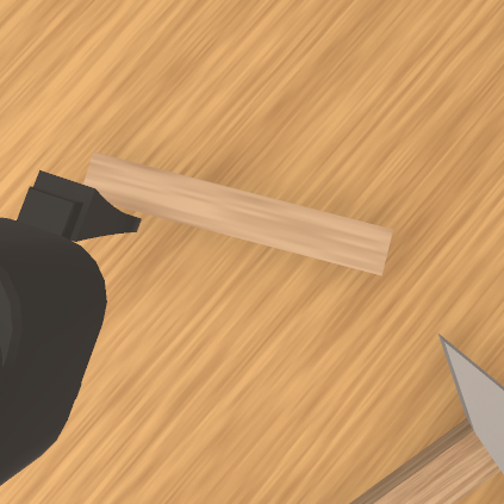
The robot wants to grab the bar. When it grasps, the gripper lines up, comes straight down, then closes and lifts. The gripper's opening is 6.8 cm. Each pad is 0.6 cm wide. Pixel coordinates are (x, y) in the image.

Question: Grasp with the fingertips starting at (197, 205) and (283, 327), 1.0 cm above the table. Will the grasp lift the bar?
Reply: No
